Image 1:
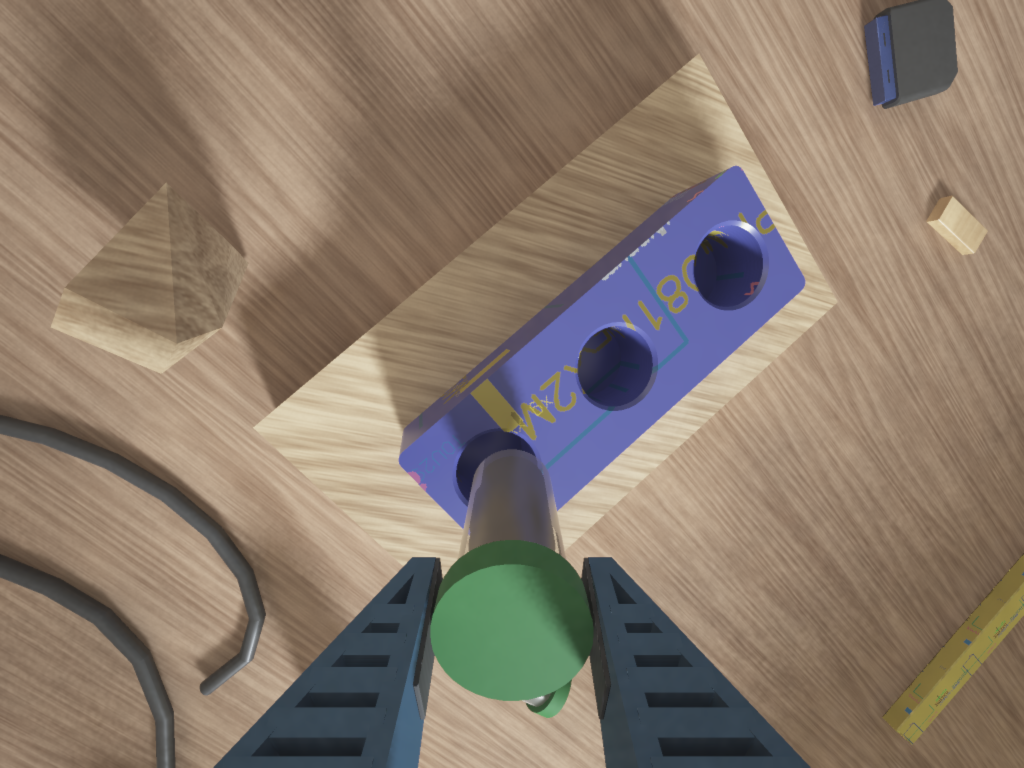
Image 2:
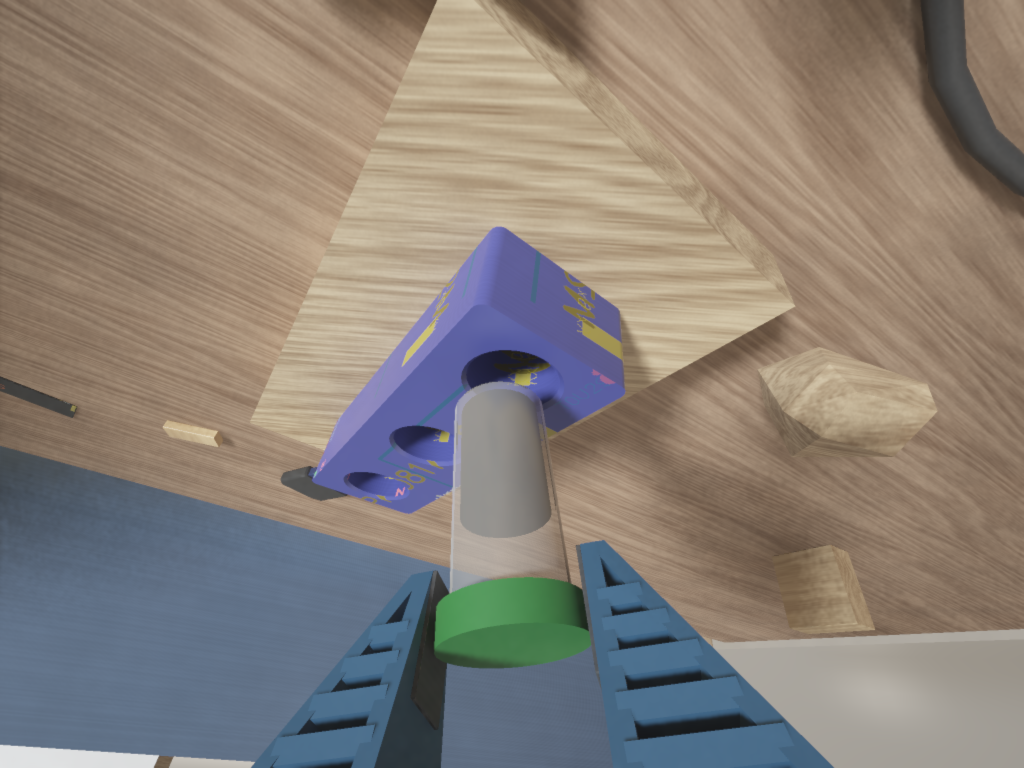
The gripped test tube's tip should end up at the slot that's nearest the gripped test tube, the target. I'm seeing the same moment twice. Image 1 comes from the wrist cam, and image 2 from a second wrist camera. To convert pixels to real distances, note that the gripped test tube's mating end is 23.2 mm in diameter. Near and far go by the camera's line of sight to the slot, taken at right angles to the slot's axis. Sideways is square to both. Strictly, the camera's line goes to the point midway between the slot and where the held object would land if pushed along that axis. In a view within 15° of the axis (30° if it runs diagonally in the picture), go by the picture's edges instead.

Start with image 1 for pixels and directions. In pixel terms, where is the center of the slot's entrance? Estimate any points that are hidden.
[498, 472]
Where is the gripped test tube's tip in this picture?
[511, 484]
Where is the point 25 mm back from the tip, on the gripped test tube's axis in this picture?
[511, 532]
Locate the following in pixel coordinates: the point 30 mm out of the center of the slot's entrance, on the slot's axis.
[519, 515]
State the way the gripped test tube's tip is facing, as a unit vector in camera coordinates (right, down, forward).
[0.00, -0.23, 0.97]
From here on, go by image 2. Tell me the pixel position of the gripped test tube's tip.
[498, 410]
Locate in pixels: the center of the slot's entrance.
[512, 385]
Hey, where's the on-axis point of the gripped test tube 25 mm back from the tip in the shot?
[504, 493]
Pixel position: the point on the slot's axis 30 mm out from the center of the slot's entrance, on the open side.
[498, 485]
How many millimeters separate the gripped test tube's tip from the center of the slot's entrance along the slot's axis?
8.8 mm
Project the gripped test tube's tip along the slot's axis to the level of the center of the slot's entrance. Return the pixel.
[502, 384]
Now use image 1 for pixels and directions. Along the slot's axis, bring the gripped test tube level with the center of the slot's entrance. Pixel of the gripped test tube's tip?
[506, 474]
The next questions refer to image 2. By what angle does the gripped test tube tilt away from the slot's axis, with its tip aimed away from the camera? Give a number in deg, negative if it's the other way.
8.6
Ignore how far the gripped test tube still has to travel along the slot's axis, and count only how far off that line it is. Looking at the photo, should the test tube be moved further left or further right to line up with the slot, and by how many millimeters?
Further right, 2.6 mm
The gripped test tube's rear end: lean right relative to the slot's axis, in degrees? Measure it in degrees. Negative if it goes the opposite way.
9.5
